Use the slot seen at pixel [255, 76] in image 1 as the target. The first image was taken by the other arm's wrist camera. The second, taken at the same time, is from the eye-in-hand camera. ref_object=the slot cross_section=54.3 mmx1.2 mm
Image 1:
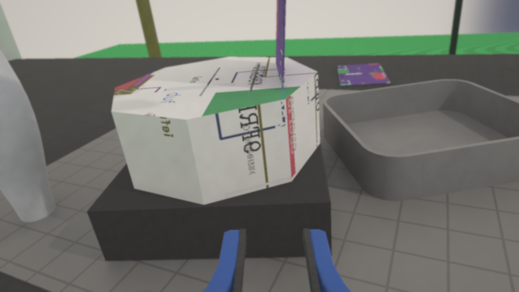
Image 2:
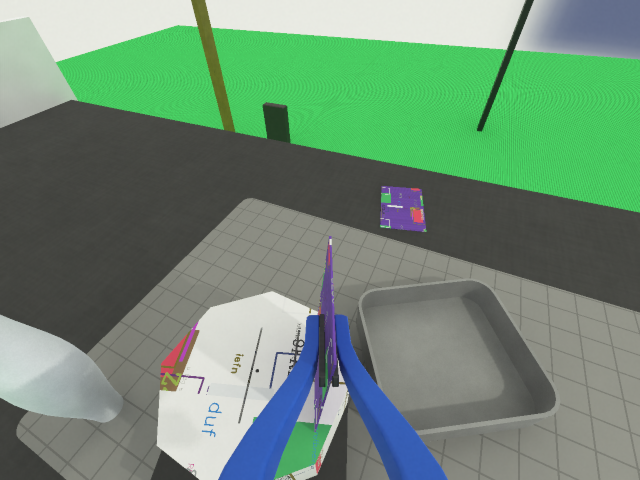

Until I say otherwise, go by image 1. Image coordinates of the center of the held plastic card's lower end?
(279, 74)
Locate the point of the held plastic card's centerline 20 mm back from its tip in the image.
(279, 35)
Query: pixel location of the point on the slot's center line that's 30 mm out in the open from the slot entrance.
(248, 17)
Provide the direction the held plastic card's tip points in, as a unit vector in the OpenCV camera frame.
[0.00, 0.90, 0.44]
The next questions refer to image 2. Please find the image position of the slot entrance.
(292, 374)
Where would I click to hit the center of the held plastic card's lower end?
(315, 376)
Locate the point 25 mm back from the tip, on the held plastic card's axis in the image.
(318, 358)
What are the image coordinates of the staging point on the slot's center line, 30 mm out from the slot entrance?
(287, 351)
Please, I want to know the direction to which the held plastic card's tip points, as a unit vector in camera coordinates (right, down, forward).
[-0.07, 0.69, 0.72]
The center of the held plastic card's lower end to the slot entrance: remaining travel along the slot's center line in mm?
0.4 mm
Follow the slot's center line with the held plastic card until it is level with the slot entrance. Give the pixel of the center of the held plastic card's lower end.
(315, 377)
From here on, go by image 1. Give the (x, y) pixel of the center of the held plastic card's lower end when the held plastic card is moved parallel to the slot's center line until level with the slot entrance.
(279, 74)
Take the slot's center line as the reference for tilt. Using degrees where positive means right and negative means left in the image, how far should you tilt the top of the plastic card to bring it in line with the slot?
-6°
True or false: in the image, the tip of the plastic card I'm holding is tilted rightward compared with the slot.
False
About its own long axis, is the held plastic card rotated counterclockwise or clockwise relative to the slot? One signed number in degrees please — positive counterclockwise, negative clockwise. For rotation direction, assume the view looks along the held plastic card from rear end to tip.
5
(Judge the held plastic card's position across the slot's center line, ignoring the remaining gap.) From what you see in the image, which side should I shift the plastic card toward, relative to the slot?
The left
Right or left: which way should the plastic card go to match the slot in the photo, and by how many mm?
Left, 12.9 mm
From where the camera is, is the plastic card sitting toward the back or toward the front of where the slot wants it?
front
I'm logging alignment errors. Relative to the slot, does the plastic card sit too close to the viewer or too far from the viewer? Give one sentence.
It sits too close to the viewer.
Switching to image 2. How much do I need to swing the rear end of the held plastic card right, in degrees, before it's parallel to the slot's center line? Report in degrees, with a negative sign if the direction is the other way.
-5
